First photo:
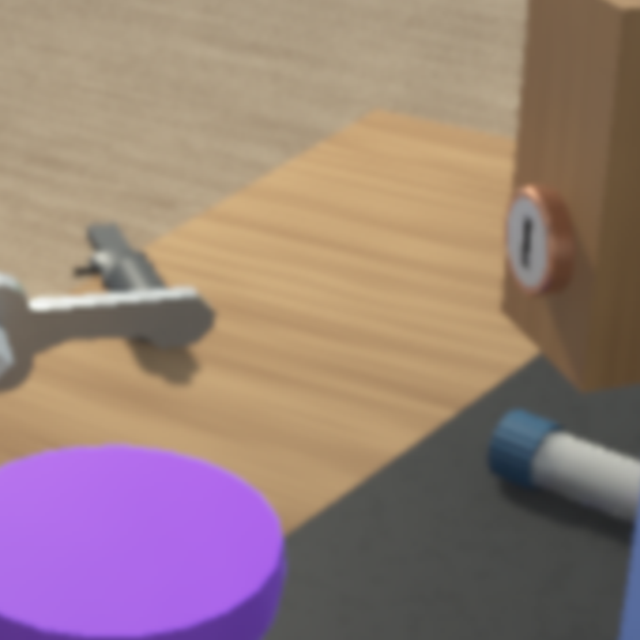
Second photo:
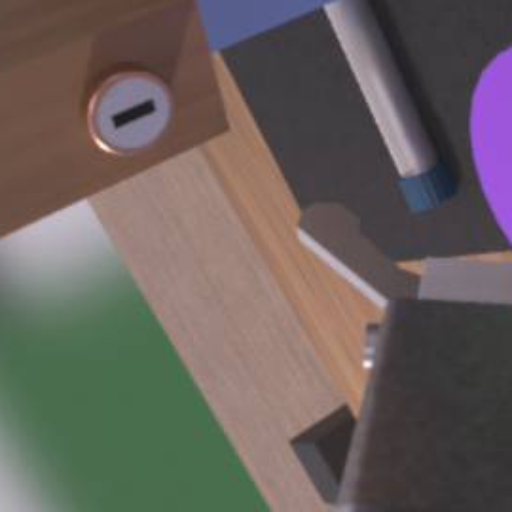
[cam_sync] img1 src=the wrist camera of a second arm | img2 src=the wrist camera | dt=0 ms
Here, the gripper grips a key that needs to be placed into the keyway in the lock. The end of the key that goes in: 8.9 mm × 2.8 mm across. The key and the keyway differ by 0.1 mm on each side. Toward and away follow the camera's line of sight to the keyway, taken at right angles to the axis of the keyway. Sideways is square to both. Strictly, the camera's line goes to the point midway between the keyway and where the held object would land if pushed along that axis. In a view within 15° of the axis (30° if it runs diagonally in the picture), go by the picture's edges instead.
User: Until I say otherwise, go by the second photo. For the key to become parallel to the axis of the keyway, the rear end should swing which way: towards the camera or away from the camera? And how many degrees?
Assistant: 0.0°
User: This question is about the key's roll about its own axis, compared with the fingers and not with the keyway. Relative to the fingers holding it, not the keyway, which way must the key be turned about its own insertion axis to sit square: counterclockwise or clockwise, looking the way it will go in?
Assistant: Clockwise
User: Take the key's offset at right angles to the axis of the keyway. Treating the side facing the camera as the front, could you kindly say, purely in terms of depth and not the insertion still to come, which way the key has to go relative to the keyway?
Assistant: Toward the front
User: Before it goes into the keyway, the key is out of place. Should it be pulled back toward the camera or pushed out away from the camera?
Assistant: Pulled back
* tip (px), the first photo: (213, 315)
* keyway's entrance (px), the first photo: (526, 242)
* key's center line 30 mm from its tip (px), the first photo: (21, 332)
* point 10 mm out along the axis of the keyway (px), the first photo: (471, 248)
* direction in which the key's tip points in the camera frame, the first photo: [0.91, -0.03, 0.41]
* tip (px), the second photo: (310, 213)
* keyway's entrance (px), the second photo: (134, 113)
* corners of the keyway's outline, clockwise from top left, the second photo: (110, 116), (152, 98), (156, 110), (115, 129)
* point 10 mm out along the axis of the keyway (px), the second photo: (157, 133)
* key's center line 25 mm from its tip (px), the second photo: (403, 286)
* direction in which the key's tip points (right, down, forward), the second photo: [-0.64, -0.48, 0.60]
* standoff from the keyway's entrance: 54 mm
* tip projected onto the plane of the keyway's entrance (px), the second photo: (161, 95)
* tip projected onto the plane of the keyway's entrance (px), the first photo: (526, 281)
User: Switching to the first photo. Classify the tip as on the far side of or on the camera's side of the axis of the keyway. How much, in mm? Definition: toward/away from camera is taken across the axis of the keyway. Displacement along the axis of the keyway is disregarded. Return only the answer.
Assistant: far side, 2 mm
